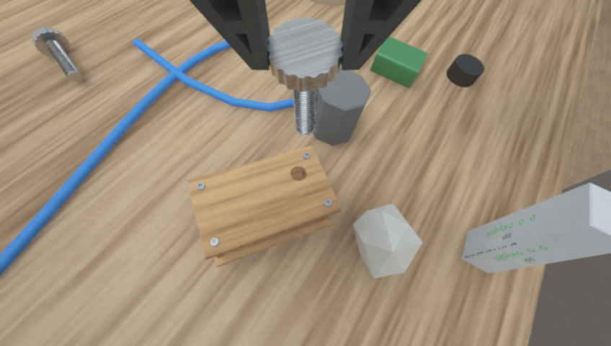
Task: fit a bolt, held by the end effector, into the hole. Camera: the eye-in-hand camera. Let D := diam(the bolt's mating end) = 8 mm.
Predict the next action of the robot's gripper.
Tilt the bolt's rear end 5 degrees right and 9 degrees to the far side, pivoting on its bottom. Shift the bolt 0.9 mm right. Then guide it straight in.
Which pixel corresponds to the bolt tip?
[305, 127]
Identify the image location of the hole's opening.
[298, 173]
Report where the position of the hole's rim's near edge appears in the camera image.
[297, 180]
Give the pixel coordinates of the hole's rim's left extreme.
[290, 171]
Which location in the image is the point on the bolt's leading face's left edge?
[295, 125]
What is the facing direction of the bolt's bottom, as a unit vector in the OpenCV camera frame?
[0.00, 0.32, 0.95]
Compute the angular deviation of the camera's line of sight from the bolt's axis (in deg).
29
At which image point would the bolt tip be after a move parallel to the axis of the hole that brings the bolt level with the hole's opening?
[296, 173]
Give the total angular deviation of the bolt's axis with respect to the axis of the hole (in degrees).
10
